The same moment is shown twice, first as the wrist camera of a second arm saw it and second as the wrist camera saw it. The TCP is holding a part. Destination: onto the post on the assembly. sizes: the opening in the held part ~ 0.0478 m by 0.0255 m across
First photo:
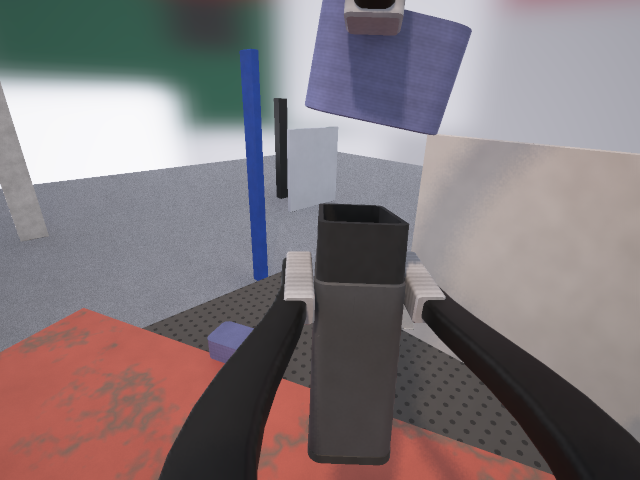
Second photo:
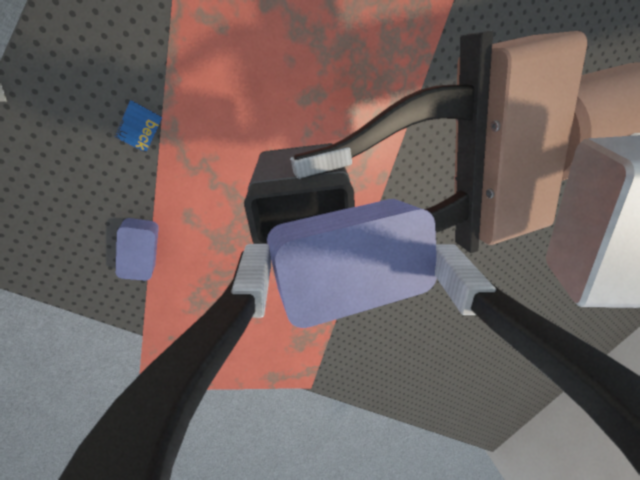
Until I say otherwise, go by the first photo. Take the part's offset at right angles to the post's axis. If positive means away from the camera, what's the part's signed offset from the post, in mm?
-14 mm

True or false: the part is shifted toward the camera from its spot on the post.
True

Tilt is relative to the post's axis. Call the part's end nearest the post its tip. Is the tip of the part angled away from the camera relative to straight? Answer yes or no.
yes

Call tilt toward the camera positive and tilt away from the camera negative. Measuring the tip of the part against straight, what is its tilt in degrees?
-12°

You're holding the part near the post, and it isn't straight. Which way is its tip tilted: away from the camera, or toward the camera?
away

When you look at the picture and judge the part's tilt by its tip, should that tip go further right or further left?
The tip should go further right.
